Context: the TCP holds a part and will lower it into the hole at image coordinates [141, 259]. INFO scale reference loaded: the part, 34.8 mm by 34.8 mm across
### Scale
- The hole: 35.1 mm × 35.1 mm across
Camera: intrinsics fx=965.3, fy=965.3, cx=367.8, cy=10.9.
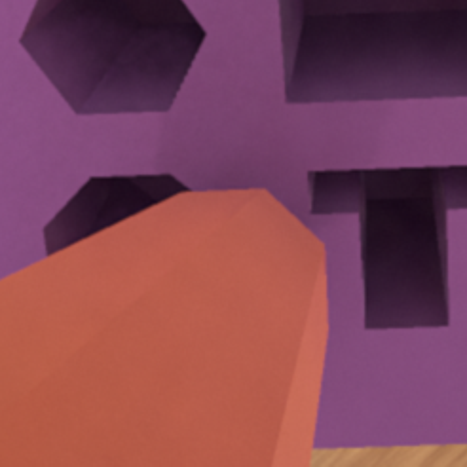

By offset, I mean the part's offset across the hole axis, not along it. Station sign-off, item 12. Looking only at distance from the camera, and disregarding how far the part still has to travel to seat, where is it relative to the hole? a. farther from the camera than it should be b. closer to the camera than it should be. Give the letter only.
b
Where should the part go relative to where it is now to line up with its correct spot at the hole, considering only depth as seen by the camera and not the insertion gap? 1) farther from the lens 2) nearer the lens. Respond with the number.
1
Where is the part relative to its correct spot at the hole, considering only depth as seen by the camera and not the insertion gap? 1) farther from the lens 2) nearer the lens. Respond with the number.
2
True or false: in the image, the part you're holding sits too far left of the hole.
False
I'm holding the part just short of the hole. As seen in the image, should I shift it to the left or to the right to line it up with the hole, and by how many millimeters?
To the left, 16 mm
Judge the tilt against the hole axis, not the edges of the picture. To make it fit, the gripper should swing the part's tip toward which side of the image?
Left
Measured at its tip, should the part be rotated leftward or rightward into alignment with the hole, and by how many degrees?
Leftward, 7°
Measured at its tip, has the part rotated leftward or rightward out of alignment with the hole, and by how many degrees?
Rightward, 7°
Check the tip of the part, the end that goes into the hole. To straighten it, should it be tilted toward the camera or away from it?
Toward the camera
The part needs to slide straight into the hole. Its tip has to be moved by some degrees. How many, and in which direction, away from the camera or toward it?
22 degrees, toward the camera.
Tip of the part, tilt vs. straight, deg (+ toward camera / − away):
-22°
